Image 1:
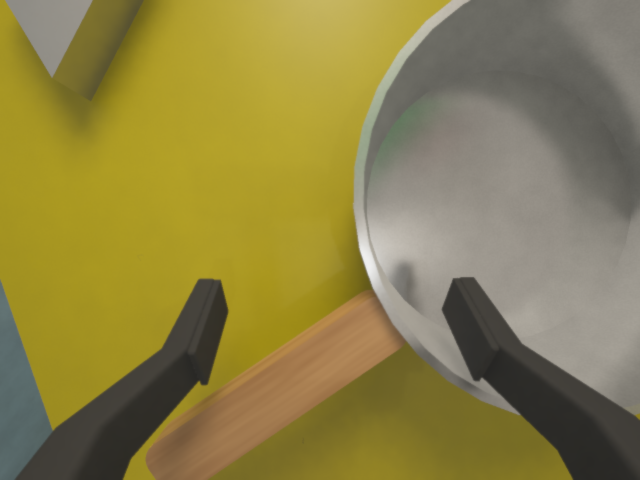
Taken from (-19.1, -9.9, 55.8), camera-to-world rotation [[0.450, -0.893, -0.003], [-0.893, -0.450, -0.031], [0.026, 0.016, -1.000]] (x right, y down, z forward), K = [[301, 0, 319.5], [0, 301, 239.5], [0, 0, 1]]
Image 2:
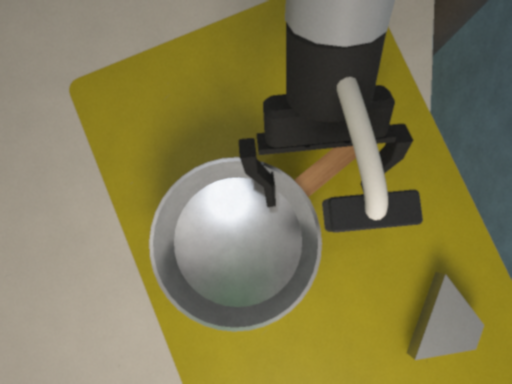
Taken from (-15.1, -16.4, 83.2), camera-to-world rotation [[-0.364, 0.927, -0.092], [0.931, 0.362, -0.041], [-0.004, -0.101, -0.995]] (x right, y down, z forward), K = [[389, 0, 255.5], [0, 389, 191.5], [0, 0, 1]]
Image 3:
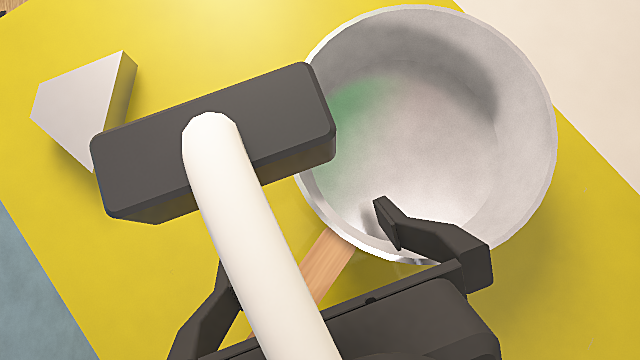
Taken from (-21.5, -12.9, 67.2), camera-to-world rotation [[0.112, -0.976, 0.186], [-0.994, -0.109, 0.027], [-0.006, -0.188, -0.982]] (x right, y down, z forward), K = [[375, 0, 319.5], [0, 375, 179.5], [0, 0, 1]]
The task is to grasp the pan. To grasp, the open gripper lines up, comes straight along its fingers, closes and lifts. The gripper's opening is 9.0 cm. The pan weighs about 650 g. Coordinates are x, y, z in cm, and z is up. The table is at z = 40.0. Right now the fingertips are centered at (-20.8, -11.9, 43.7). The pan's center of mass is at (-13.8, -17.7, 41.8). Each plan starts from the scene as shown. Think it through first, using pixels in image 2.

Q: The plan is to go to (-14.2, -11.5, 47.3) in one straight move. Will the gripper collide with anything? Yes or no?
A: Path of the gripper's tip: (318, 195) to (303, 260)
Height above the table: 3.7 cm to 7.3 cm
Nothing is in the way.
Answer: No

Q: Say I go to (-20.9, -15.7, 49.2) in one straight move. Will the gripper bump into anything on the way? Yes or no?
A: Path of the gripper's tip: (318, 195) to (288, 173)
Height above the table: 3.7 cm to 9.2 cm
Nothing is in the way.
Answer: No

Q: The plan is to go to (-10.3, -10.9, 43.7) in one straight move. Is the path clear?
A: Path of the gripper's tip: (318, 195) to (291, 296)
Height above the table: 3.7 cm to 3.7 cm
Nothing is in the way.
Answer: Yes
